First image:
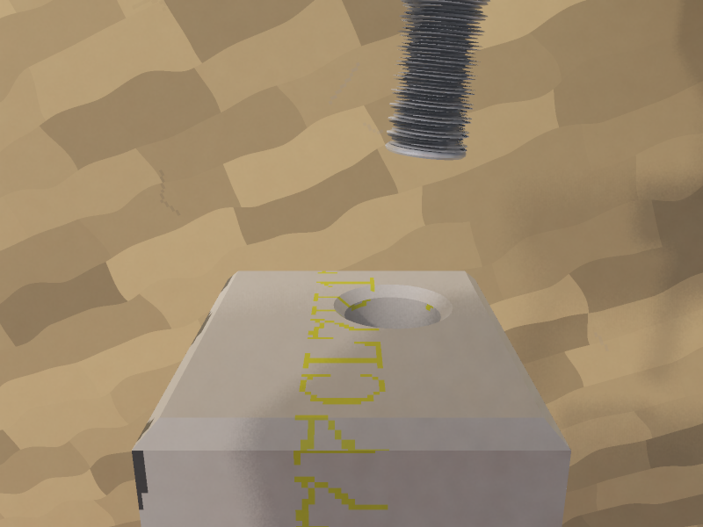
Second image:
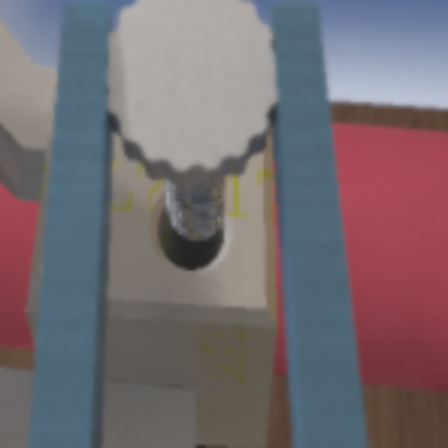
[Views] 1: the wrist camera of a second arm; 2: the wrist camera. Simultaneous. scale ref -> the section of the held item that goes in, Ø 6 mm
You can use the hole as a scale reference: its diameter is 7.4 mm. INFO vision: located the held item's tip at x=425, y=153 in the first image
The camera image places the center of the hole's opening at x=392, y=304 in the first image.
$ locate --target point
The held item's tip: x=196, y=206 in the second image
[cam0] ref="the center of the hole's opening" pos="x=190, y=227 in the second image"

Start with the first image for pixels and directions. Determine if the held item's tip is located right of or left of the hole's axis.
right

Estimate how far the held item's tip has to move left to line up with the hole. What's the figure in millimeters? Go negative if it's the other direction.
+2.1

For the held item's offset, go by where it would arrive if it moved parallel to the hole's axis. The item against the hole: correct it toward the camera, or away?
toward the camera

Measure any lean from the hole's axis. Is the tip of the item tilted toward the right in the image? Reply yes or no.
no

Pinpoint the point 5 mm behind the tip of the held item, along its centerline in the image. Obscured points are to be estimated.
x=434, y=80

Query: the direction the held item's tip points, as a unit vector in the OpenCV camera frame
[-0.09, 0.95, 0.31]

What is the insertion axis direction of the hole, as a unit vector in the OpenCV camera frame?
[0.00, 0.95, 0.31]

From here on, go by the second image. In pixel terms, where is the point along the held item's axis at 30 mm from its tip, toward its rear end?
x=192, y=97

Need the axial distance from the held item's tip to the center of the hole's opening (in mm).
11.3 mm

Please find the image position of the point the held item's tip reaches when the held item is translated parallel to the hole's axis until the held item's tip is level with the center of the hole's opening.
x=197, y=250

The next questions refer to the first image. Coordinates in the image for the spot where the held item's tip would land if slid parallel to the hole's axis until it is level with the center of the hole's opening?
x=419, y=301
